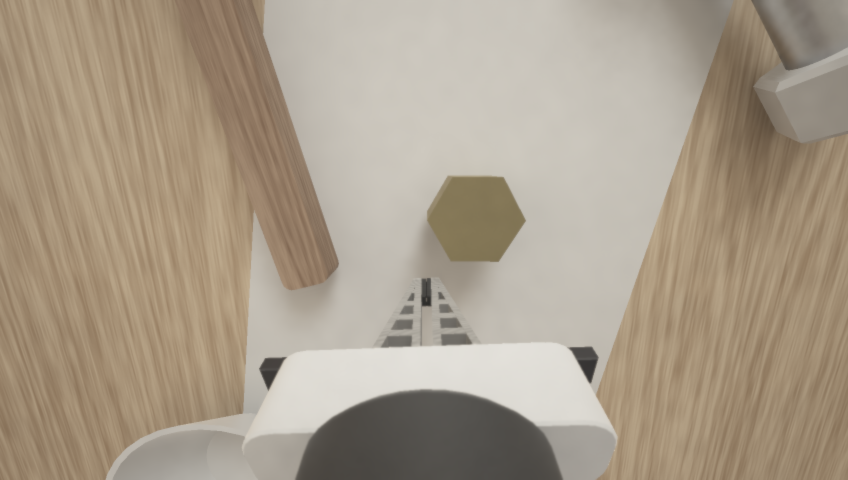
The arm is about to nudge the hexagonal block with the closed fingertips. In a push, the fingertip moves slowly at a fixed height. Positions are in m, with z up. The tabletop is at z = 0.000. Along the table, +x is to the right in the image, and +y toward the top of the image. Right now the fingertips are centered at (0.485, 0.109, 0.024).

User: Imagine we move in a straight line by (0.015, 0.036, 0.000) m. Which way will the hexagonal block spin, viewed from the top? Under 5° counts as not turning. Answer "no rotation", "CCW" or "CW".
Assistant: CW
